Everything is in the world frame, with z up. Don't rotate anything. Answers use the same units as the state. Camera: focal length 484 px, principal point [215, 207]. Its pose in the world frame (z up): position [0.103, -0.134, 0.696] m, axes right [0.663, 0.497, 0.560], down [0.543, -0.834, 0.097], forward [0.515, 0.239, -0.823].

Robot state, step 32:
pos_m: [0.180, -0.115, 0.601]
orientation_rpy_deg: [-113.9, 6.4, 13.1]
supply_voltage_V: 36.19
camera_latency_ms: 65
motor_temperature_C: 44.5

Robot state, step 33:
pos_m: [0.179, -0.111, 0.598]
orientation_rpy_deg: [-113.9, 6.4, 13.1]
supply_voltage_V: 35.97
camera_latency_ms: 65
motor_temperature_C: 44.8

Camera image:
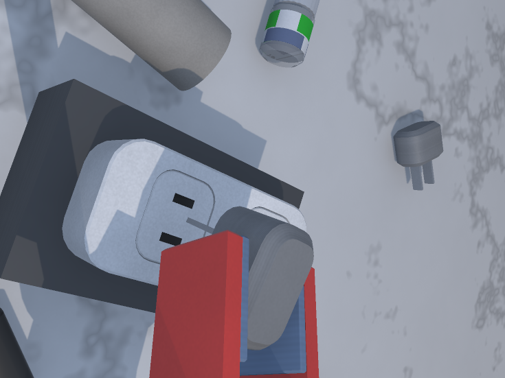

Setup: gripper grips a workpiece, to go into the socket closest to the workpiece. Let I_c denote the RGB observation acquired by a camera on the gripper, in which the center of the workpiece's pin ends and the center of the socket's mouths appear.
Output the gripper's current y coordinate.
-0.111

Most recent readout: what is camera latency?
65 ms

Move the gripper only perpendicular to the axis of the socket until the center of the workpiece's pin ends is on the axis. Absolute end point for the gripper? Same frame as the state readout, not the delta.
[0.178, -0.105, 0.598]

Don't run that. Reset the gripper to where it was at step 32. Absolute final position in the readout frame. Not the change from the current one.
[0.180, -0.115, 0.601]
